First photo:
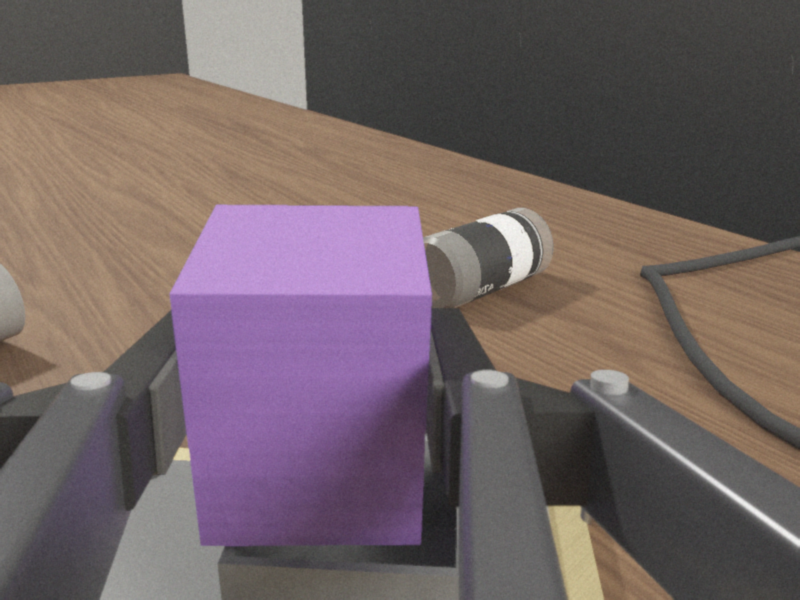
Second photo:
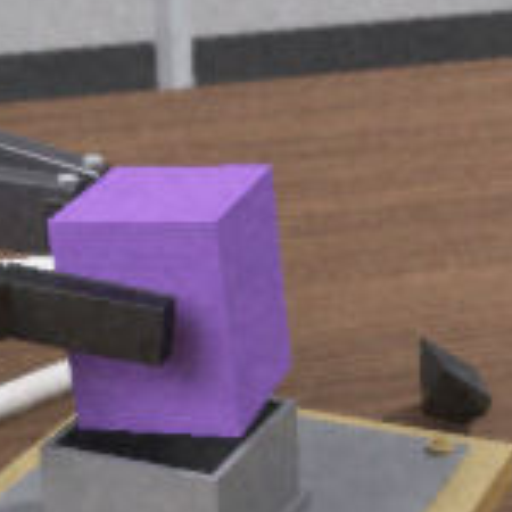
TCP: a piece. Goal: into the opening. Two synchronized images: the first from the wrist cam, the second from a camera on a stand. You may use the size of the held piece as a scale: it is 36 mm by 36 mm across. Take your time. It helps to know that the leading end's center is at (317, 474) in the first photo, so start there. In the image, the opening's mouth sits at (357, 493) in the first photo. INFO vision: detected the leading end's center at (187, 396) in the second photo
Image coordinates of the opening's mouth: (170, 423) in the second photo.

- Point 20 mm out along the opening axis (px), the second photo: (166, 335)
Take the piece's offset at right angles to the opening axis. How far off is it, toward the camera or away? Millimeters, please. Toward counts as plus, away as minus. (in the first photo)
-1.9 mm
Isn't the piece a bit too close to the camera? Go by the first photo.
No
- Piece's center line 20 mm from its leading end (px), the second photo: (176, 309)
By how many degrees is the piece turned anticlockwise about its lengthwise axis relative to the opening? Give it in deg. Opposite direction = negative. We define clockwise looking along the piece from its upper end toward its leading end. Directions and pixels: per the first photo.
6
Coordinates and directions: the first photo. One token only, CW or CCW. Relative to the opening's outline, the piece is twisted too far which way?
CCW
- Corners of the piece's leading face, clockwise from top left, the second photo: (141, 359), (291, 365), (240, 437), (78, 428)
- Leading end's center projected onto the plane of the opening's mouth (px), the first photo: (318, 489)
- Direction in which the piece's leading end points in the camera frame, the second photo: [0.13, 0.93, 0.33]
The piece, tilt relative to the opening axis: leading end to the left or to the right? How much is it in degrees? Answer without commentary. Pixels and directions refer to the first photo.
1° left
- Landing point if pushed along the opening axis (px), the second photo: (188, 409)
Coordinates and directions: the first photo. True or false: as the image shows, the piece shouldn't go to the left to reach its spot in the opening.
True
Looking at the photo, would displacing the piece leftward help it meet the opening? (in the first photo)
No
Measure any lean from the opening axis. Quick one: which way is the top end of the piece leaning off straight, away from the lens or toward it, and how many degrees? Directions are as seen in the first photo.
Toward the lens, 4°
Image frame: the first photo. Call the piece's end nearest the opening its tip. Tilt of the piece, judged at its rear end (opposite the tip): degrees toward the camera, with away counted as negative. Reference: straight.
4°
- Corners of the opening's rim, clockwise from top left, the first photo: (280, 435), (457, 442), (456, 568), (232, 556)
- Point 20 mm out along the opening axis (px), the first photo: (354, 398)
